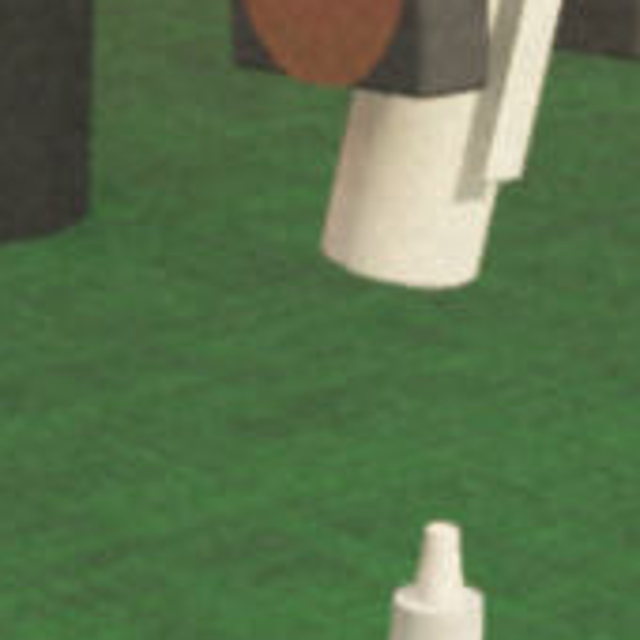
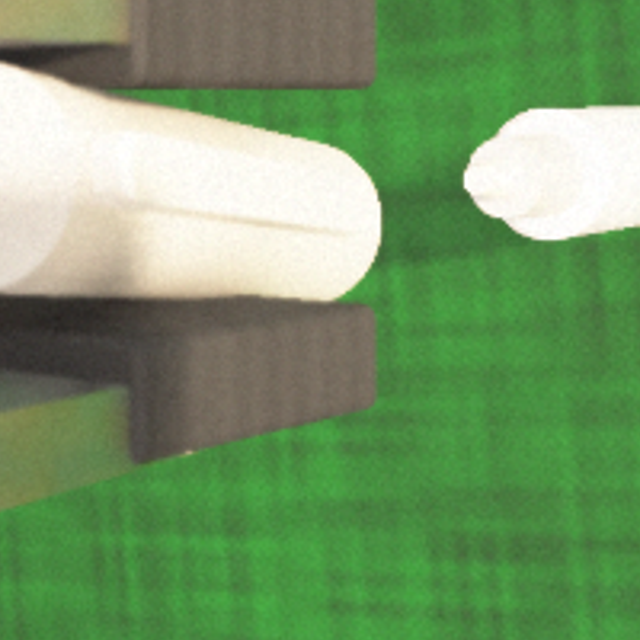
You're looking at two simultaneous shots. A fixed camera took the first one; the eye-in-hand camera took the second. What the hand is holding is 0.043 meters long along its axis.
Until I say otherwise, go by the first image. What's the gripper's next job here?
Swing the held marker cap's rear end 9° to the left, pivoting on its leading end. Shift the held marker cap 4.3 mm to the right and 1.6 mm toward the viewer. Then guide it straight on.
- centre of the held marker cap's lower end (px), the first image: [398, 261]
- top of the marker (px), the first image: [441, 529]
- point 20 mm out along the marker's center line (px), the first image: [456, 273]
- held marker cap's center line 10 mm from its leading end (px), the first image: [427, 132]
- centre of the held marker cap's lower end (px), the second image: [305, 223]
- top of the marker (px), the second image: [476, 180]
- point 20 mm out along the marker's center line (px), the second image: [358, 191]
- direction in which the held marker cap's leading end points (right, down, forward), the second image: [0.46, 0.12, 0.88]
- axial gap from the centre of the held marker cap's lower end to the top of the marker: 20.3 mm
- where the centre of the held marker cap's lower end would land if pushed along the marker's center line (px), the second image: [429, 209]
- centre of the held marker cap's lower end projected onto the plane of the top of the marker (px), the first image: [384, 519]
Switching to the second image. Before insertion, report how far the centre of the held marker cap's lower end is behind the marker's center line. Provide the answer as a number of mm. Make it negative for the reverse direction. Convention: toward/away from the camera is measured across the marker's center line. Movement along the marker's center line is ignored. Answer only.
4.2
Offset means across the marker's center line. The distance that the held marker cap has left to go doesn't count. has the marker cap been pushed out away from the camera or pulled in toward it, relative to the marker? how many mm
pushed out away from the camera, 4.2 mm
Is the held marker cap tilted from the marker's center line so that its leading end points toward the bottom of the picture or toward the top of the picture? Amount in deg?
6° down
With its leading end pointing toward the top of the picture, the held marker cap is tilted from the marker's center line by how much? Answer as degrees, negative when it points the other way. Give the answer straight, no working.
-6
